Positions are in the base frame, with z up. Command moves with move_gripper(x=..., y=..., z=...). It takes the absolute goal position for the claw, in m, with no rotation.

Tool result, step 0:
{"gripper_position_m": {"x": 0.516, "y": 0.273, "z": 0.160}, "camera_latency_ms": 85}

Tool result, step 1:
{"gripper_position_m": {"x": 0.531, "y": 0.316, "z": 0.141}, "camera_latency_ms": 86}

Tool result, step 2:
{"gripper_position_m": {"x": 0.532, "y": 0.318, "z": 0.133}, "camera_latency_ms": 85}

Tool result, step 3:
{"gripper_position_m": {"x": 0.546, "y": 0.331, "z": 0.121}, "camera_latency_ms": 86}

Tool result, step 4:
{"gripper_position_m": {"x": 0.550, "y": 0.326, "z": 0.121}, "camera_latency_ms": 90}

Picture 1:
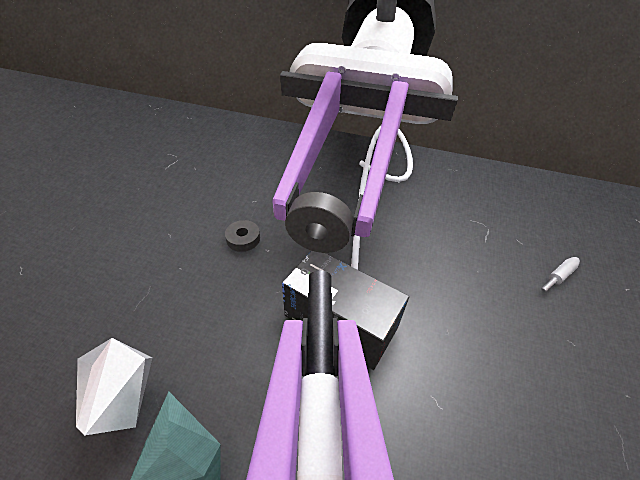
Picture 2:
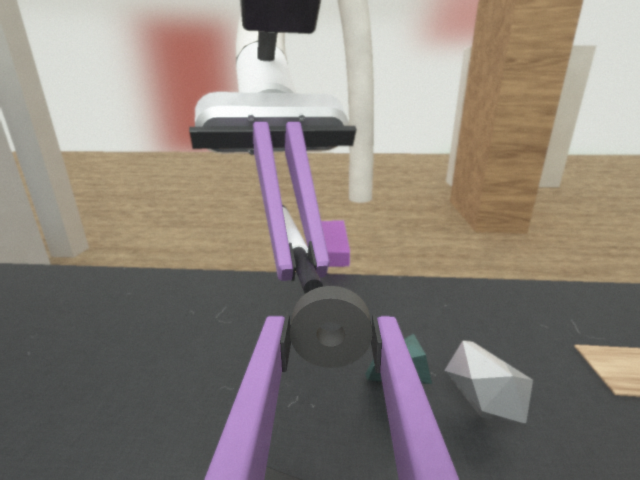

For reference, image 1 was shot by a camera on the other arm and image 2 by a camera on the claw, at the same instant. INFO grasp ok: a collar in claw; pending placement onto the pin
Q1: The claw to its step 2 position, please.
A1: move_gripper(x=0.532, y=0.318, z=0.133)

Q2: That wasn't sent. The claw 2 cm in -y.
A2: move_gripper(x=0.550, y=0.306, z=0.121)
